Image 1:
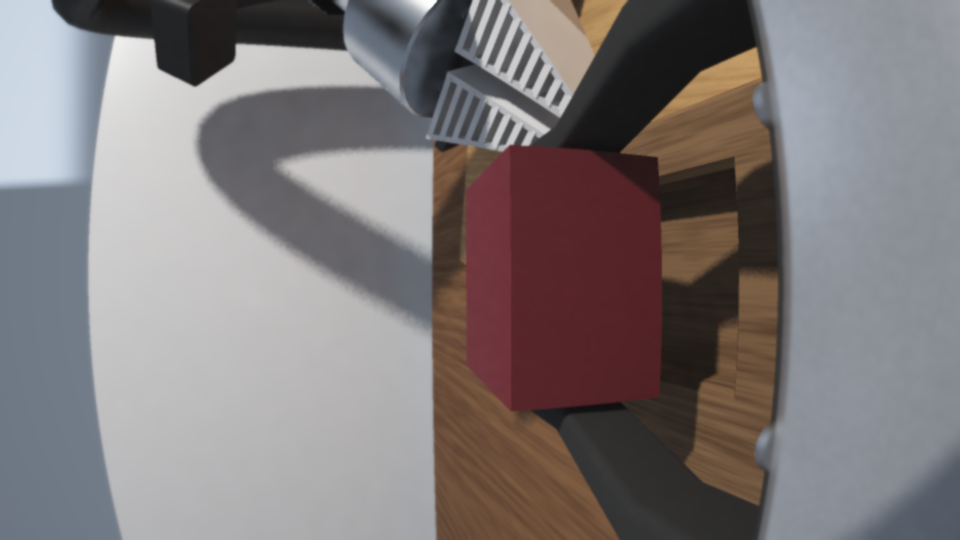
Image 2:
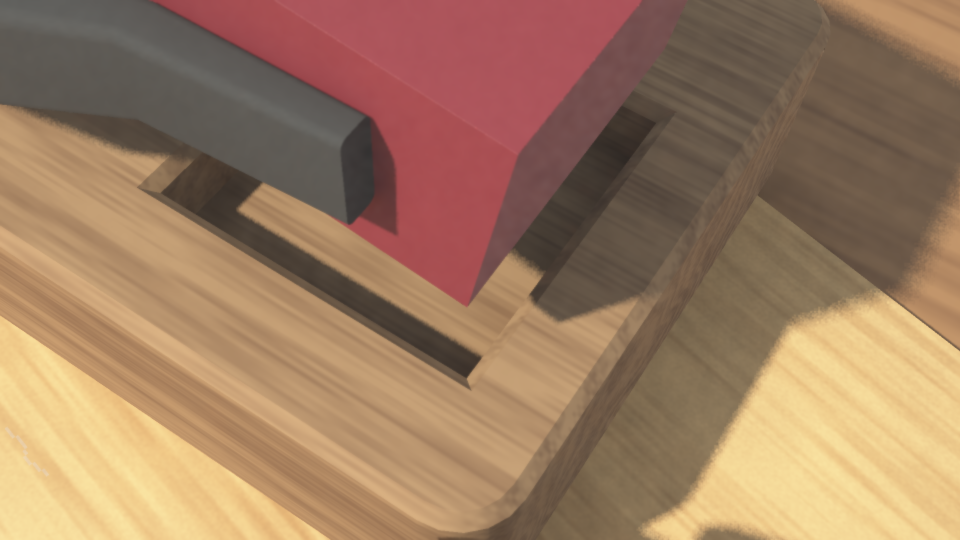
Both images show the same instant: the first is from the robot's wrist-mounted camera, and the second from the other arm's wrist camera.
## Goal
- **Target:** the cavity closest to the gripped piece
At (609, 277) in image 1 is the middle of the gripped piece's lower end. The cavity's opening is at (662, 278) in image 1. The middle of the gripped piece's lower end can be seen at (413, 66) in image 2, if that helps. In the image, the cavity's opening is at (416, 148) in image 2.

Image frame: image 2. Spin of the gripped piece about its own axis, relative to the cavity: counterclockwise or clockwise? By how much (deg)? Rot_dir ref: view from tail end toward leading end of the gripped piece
0 deg

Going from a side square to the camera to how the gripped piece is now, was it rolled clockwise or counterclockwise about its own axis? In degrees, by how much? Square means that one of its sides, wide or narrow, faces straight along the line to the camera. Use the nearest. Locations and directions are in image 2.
27 deg clockwise

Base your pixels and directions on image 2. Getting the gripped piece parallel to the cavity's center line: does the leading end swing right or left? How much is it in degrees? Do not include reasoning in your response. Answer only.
7 deg right

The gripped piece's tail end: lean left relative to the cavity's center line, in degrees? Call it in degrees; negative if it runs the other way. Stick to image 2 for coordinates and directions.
-7

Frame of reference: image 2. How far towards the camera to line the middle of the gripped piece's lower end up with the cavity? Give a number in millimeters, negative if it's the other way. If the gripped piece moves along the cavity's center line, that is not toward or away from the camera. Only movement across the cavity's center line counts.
-0.3

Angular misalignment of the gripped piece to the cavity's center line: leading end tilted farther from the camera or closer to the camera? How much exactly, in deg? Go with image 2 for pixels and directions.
4 deg farther

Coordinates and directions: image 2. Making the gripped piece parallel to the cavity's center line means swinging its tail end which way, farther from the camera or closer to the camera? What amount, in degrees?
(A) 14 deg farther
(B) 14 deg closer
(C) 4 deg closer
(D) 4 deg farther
D
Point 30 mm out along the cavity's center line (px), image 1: (567, 278)
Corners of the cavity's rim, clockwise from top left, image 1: (608, 195), (729, 166), (729, 390), (608, 359)
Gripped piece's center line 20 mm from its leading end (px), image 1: (534, 277)
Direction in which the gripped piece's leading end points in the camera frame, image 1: [0.98, 0.00, 0.19]
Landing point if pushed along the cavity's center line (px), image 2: (414, 149)
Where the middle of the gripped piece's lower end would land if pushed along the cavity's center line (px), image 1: (662, 277)
